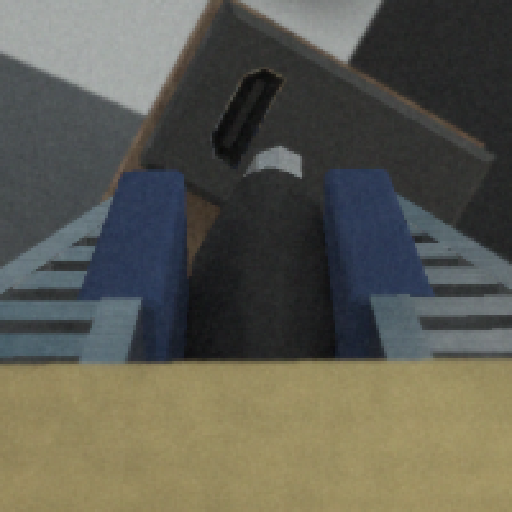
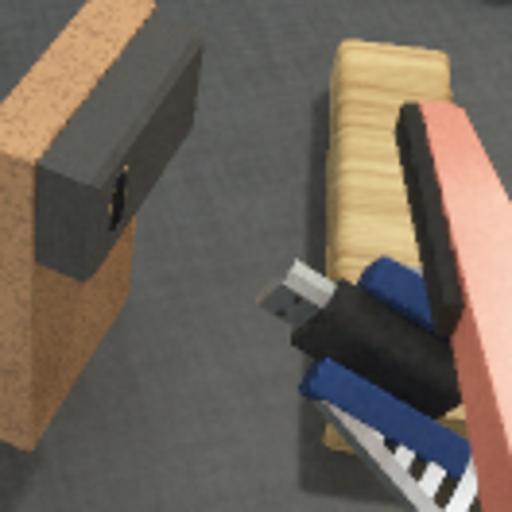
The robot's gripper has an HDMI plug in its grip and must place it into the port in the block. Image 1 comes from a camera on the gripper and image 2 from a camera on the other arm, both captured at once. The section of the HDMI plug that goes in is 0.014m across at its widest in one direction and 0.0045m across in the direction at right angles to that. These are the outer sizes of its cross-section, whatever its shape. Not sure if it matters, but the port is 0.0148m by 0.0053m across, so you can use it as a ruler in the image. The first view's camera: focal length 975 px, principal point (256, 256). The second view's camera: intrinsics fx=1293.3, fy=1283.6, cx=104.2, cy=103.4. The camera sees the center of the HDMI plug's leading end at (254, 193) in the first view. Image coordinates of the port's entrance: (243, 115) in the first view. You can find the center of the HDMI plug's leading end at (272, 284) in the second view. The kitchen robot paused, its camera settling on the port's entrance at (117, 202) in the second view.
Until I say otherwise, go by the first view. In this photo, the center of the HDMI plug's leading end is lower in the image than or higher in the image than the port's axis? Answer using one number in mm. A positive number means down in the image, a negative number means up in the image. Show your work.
Leading end at (254, 193), port at (243, 115)
Gap along the axis ≈ 31.2 mm
Pushed straight in, it lands at (229, 153)
Its miss has a component of 37.8 px down in the image
Scale that way ≈ 6.73 px/mm
Offset = 37.8 / 6.73 = 5.6 mm
Final answer: 5.6
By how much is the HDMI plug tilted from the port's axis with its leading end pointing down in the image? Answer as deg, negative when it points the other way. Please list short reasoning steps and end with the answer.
Leading end at (254, 193)
20 mm back along its center line: (255, 296)
If it were straight, that would be at (278, 231)
The difference has a component of 67.4 px down in the image
At about 9.65 px/mm, that's 67.4 / 9.65 = 7.0 mm
Its tail end leans asin(7.0 / 20) = 20° that way, so its leading end points up in the image
Final answer: -20
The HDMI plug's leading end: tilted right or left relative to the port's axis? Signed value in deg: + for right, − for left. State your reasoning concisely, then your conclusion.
Leading end at (254, 193)
20 mm back along its center line: (255, 296)
If it were straight, that would be at (278, 231)
The difference has a component of 21.1 px left
At about 9.92 px/mm, that's 21.1 / 9.92 = 2.1 mm
Its tail end leans asin(2.1 / 20) = 6° that way, so its leading end points right
Final answer: 6
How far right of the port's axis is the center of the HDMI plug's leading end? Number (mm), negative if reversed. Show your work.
Leading end at (254, 193), port at (243, 115)
Gap along the axis ≈ 31.2 mm
Pushed straight in, it lands at (229, 153)
Its miss has a component of 14.7 px left
Scale that way ≈ 6.71 px/mm
Offset = 14.7 / 6.71 = 2.2 mm
Final answer: -2.2
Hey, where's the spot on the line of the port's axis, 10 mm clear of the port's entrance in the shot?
(251, 123)
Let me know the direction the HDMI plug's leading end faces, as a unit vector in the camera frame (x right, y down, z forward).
[-0.01, -0.58, 0.82]
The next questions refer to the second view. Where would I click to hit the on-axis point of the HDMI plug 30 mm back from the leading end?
(413, 370)
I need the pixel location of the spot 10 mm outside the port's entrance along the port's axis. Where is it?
(167, 222)
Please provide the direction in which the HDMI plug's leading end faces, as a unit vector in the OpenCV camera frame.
[-0.85, -0.53, -0.02]
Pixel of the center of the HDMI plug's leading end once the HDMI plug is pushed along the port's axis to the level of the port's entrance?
(118, 220)
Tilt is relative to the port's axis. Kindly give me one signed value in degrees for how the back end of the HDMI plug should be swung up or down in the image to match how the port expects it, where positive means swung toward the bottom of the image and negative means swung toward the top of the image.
-9°
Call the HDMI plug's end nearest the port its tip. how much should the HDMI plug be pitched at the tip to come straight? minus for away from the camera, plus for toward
-19°
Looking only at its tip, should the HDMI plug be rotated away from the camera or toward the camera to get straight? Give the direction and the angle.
Away from the camera, 19°
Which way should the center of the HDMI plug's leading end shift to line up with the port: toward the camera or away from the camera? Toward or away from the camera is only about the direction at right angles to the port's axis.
toward
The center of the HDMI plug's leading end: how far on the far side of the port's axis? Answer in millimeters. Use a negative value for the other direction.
5.2
